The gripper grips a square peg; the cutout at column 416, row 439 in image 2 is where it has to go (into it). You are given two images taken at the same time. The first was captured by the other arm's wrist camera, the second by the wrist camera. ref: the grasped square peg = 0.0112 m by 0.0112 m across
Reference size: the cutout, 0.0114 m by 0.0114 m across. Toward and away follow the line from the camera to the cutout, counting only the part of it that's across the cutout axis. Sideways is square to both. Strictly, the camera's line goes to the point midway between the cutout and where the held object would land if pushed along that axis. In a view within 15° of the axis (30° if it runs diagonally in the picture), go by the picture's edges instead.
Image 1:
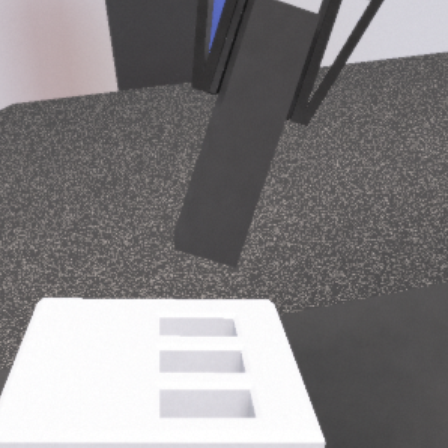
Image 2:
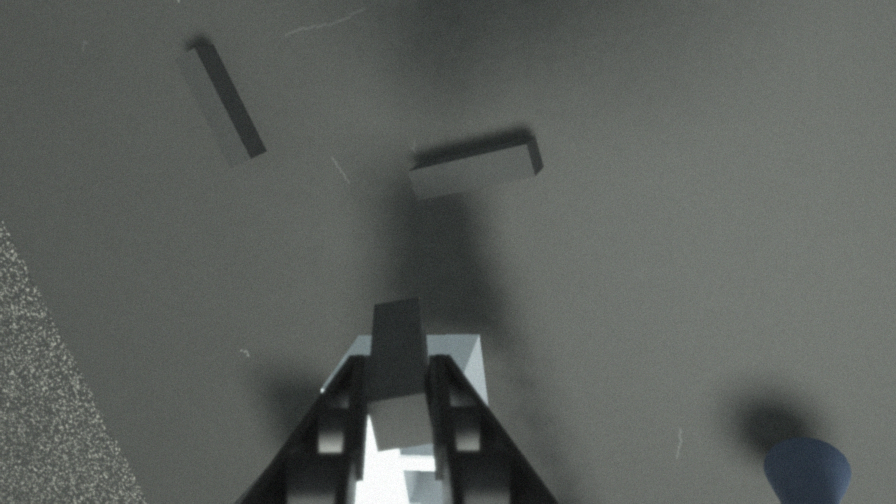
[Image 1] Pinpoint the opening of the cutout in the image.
[197, 324]
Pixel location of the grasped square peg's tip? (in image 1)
[203, 251]
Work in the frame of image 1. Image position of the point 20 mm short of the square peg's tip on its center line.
[238, 145]
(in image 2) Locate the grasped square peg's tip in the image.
[400, 320]
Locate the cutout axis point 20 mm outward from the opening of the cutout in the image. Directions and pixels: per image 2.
[394, 488]
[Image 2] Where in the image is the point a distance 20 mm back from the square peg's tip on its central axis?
[400, 359]
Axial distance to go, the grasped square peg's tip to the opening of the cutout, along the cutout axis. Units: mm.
2.8 mm
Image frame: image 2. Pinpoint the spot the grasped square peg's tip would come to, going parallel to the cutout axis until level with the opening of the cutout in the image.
[403, 315]
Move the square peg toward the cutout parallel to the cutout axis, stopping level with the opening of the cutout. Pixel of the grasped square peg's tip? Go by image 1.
[203, 266]
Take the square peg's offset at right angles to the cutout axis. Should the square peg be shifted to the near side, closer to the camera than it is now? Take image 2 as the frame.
No
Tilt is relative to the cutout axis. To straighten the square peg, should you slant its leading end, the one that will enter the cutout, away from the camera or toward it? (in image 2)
toward
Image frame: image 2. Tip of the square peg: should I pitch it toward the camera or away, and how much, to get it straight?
Toward, 8.9°
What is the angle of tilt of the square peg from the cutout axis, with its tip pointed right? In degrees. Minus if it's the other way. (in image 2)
-14.1
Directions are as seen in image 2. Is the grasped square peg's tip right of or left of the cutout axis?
left
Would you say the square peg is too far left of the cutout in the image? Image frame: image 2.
Yes
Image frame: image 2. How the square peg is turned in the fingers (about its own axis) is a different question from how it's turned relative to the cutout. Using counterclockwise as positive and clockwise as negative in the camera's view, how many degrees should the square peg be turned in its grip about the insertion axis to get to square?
-10.4°
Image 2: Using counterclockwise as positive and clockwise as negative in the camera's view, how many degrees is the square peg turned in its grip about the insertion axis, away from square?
+10.4°
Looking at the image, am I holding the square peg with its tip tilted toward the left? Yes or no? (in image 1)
Yes
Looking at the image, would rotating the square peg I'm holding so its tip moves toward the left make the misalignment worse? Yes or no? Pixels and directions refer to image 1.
Yes
